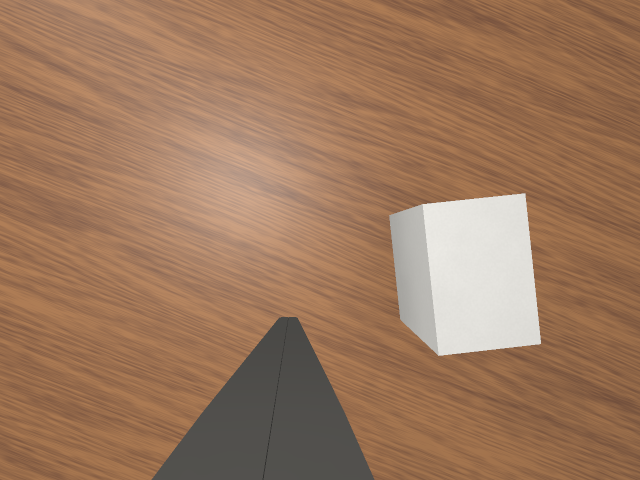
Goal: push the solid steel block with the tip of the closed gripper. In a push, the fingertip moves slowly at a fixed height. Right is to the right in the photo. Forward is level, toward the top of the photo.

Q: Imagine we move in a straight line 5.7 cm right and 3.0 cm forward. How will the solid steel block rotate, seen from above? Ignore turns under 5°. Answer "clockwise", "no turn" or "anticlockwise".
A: clockwise

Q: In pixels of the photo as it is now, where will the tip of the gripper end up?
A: [436, 243]

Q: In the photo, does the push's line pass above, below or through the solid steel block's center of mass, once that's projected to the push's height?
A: Above it
